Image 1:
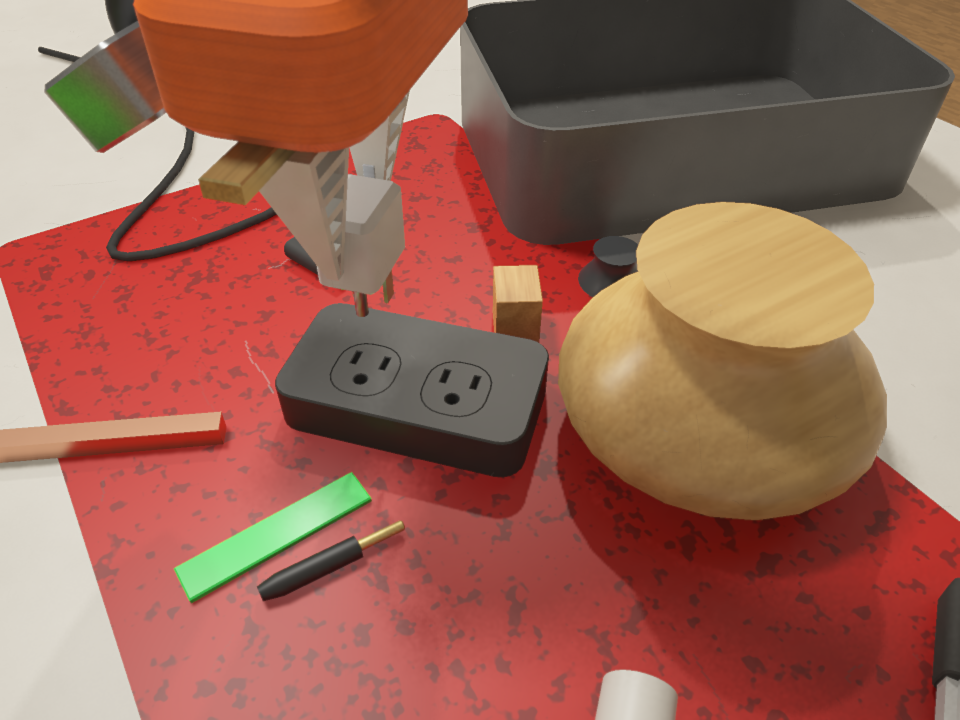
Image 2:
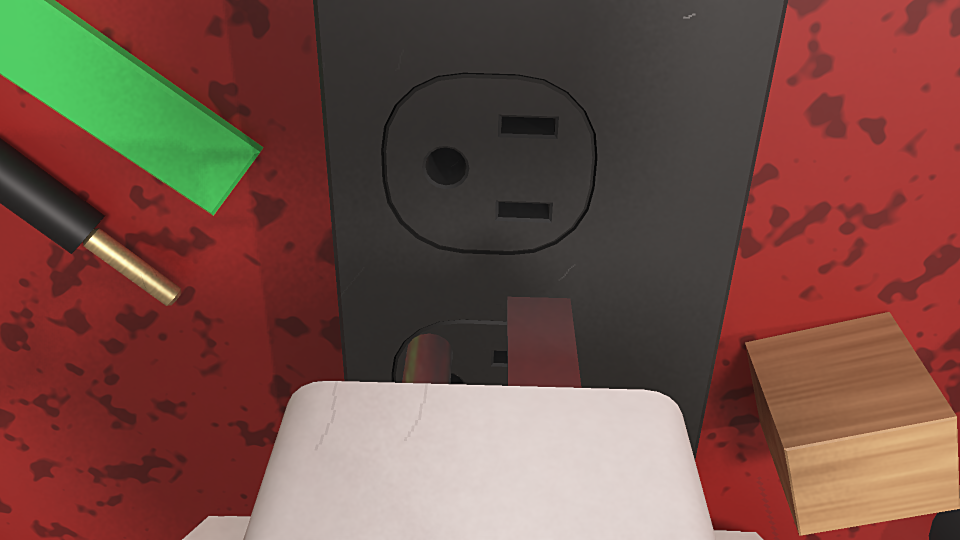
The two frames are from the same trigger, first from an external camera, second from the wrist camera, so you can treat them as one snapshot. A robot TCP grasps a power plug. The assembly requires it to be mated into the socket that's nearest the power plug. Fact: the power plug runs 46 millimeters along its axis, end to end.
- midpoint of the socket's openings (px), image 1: (365, 368)
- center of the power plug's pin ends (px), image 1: (368, 304)
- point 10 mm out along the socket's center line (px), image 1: (363, 351)
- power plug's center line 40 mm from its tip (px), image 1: (357, 213)
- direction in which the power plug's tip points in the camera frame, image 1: [-0.01, 0.72, 0.70]
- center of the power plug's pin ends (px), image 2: (486, 350)
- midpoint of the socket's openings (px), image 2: (488, 169)
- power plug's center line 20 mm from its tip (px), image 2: (482, 492)
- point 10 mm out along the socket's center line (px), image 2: (485, 202)
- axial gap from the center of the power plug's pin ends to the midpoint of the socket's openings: 35.2 mm
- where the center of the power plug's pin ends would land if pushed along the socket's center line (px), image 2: (495, 199)
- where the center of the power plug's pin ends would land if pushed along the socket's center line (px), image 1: (377, 369)
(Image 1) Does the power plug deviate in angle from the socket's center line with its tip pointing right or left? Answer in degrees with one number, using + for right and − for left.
-1
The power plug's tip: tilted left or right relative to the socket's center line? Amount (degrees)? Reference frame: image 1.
left, 1°
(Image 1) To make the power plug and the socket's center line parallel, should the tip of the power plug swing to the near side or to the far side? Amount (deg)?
far side, 1°
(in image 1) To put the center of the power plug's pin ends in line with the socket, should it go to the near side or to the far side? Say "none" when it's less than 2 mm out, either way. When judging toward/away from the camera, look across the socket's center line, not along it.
none
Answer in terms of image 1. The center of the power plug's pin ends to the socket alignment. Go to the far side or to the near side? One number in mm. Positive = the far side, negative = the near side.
1.1
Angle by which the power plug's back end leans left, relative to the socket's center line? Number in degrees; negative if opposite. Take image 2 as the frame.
-1
